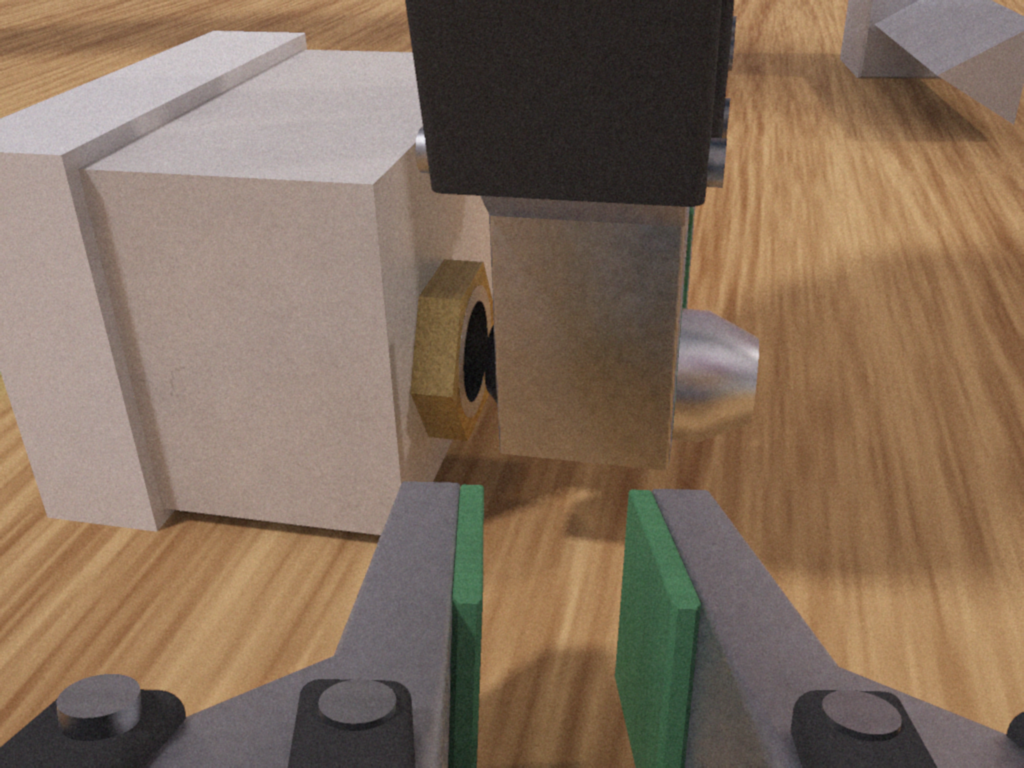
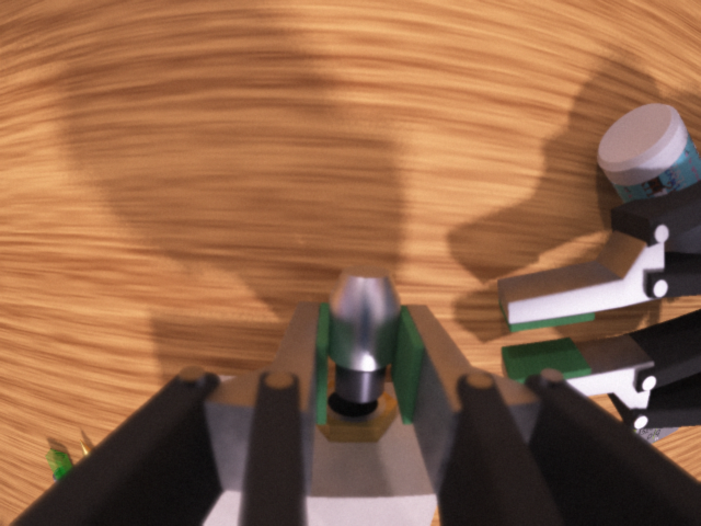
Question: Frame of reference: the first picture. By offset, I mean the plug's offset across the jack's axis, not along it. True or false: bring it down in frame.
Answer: False
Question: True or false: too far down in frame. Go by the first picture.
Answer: True
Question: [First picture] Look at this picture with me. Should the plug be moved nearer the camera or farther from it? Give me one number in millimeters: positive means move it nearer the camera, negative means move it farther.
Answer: -1 mm
